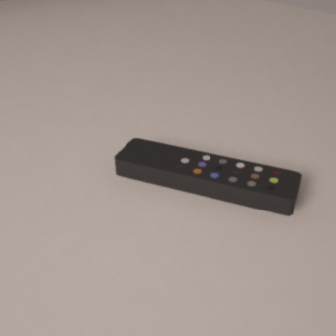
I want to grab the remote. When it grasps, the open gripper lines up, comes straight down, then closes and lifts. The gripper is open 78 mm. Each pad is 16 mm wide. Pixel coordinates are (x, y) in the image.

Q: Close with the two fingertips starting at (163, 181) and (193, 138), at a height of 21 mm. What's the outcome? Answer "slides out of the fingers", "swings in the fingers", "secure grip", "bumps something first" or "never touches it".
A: never touches it
